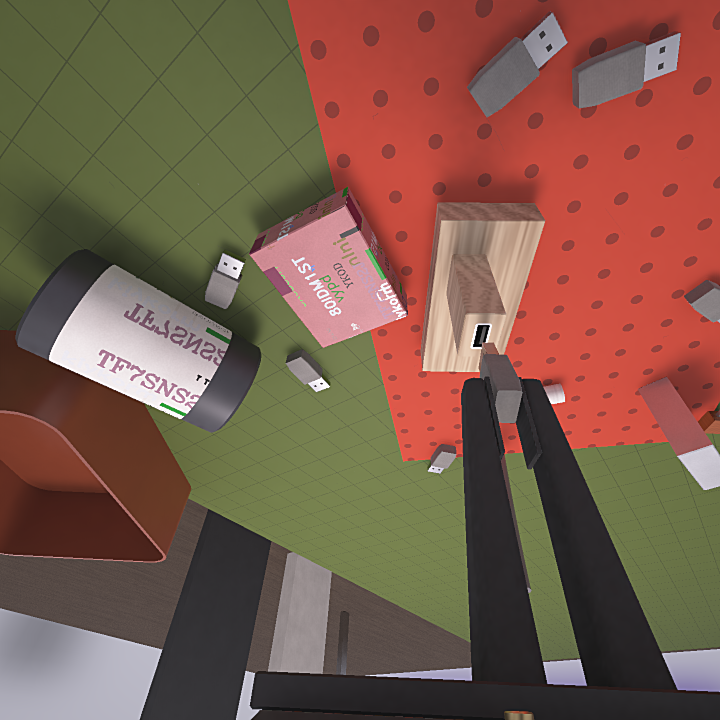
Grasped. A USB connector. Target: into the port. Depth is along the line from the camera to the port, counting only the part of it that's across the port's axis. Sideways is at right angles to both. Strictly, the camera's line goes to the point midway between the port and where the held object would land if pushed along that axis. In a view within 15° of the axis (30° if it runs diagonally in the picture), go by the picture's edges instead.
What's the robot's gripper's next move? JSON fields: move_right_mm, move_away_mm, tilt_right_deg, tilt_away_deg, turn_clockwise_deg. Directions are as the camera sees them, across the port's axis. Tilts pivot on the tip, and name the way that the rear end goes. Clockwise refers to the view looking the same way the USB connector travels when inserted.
{"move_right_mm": 0.0, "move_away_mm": 0.1, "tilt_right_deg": -4, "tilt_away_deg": 14, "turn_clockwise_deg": 0}
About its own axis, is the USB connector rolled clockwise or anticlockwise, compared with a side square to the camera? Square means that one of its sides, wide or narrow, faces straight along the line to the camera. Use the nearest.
clockwise
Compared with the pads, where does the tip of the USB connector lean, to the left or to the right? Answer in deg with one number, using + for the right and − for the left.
+1
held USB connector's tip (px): (485, 355)
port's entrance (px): (481, 336)
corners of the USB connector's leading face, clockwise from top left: (482, 341), (493, 342), (489, 368), (478, 368)
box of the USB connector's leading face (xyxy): [478, 341, 493, 368]
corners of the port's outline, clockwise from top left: (477, 324), (490, 324), (484, 347), (472, 347)
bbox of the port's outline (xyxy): [472, 324, 490, 347]
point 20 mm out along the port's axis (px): (489, 370)
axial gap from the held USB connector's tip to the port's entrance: 11.7 mm
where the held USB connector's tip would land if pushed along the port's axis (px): (481, 336)
